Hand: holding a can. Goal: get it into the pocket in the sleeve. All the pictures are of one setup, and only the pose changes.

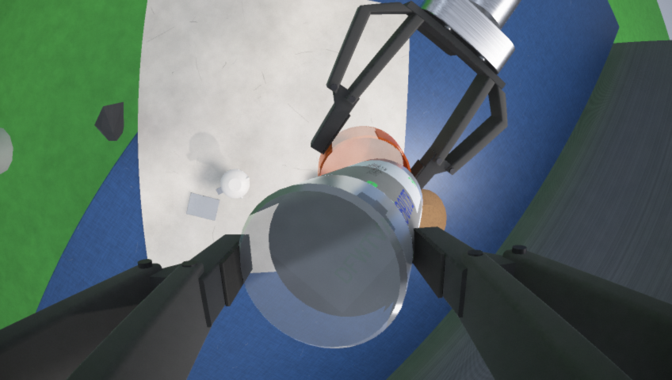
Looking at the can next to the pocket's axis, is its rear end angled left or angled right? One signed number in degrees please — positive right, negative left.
-13
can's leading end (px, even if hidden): (379, 201)

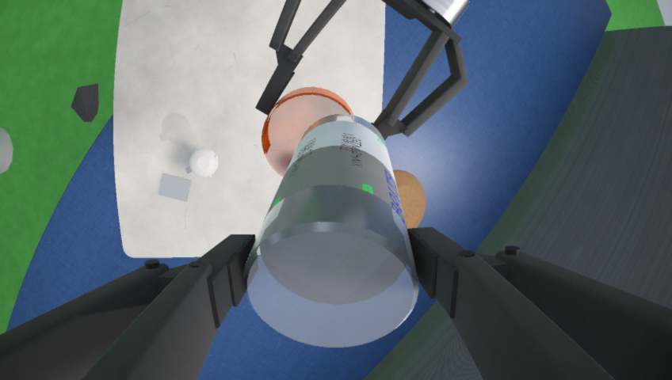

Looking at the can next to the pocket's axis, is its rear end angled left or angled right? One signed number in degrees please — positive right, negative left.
-5
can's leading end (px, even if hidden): (342, 156)
